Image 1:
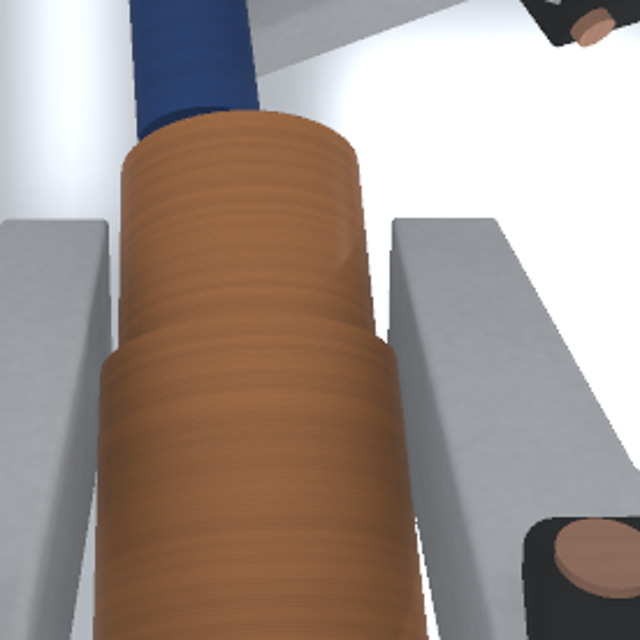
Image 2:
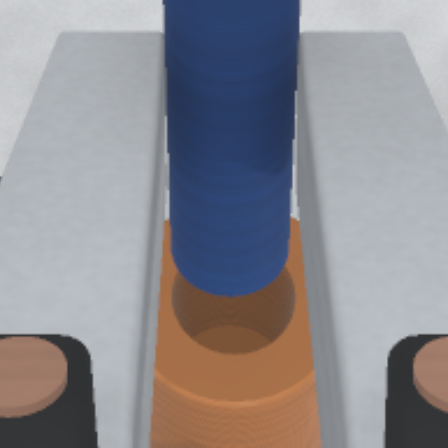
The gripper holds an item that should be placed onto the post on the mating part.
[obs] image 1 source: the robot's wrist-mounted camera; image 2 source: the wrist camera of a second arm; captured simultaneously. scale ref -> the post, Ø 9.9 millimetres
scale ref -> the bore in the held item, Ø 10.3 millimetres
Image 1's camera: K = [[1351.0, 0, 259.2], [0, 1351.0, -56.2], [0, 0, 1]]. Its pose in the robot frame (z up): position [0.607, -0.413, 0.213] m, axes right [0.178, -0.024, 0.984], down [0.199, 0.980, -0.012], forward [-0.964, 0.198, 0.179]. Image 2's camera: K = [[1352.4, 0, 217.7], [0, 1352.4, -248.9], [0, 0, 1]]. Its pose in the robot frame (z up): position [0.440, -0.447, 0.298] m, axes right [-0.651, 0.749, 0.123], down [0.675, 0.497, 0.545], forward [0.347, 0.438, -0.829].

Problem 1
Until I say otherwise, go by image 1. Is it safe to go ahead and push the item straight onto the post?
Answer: Not yet. Tilt the item's tail end 3° right, pivoting on its leading end. Move the item 0.3 cm left. Then push it straight on.
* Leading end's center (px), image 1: (240, 169)
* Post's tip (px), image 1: (200, 138)
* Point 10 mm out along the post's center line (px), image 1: (211, 257)
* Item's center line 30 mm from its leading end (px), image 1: (258, 586)
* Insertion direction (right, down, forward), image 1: [-0.11, -0.79, 0.60]
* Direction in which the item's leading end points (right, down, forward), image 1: [-0.05, -0.79, 0.61]
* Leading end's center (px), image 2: (233, 294)
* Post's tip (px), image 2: (229, 243)
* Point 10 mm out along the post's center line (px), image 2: (229, 315)
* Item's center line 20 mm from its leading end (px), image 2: (228, 414)
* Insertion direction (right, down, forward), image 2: [0.00, -0.83, -0.56]
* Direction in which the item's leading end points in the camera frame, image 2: [0.01, -0.79, -0.61]
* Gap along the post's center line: 0.3 cm
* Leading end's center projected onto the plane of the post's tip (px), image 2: (233, 273)
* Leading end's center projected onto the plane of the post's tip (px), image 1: (236, 137)
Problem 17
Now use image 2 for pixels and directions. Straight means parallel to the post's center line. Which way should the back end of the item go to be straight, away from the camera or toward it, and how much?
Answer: Toward the camera, 3 degrees.
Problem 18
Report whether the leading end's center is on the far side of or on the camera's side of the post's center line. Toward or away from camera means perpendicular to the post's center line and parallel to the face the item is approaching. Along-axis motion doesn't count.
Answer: Camera's side
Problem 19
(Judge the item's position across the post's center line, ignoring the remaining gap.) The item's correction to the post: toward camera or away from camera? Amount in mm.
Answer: Away from camera, 3 mm.
